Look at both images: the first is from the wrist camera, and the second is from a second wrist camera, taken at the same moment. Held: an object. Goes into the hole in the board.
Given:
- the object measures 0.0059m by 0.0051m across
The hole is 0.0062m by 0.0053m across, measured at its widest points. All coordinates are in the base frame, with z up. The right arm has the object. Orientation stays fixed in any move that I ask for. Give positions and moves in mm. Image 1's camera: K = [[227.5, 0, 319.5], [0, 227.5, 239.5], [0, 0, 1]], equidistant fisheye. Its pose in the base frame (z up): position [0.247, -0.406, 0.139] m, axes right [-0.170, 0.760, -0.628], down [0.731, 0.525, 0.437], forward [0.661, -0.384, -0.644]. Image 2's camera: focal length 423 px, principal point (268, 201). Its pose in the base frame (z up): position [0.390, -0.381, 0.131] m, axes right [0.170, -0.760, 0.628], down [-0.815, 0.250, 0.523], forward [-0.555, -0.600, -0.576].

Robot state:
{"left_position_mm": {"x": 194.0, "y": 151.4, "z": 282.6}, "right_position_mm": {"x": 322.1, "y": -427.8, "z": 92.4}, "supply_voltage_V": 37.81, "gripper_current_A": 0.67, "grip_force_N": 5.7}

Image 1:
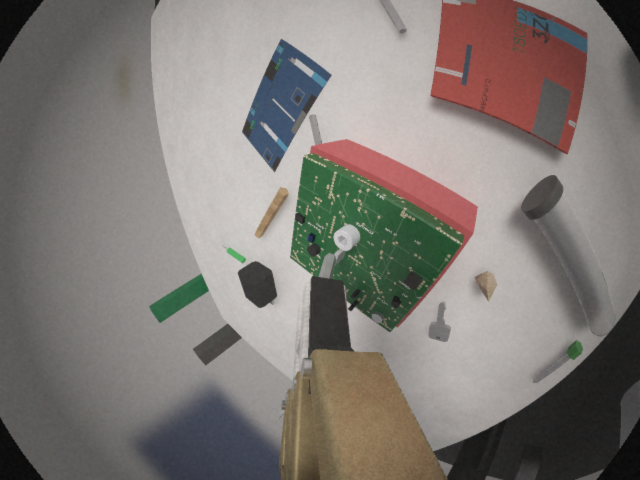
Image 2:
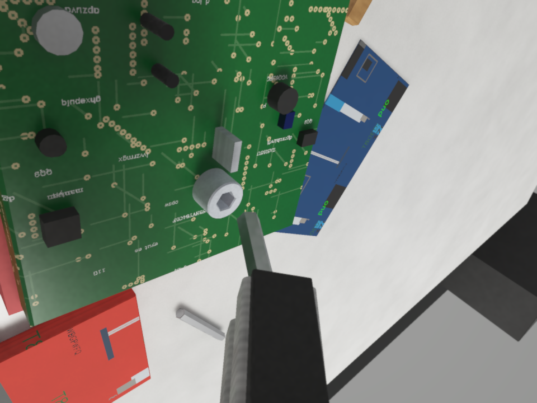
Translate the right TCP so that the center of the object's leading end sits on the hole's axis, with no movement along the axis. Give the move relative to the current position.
{"x": -2.7, "y": -1.8, "z": 0.0}

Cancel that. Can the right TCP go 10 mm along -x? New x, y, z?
{"x": 312.1, "y": -427.8, "z": 92.4}
